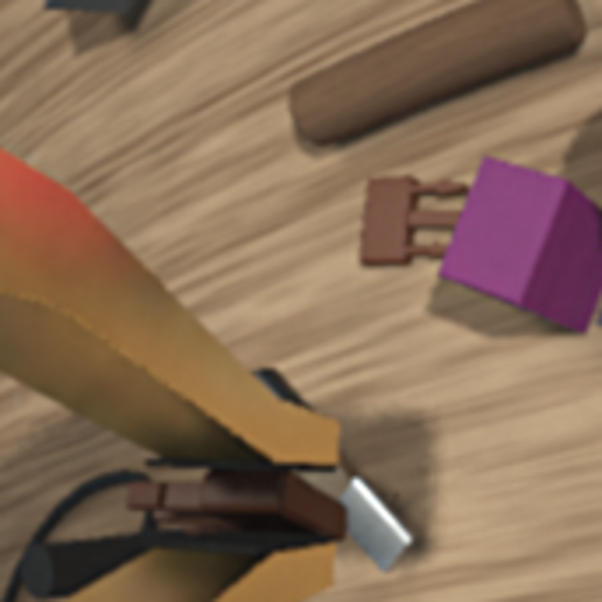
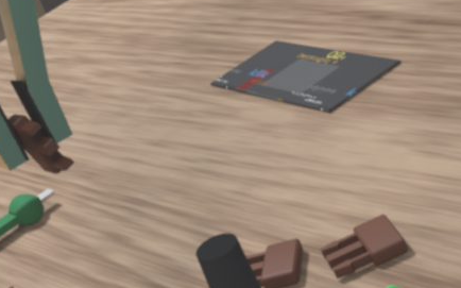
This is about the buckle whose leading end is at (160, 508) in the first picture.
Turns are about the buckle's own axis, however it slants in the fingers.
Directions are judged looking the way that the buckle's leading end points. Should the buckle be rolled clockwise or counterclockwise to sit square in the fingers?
Counterclockwise
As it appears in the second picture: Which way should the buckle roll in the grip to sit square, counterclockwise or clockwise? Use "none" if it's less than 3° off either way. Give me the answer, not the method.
Clockwise
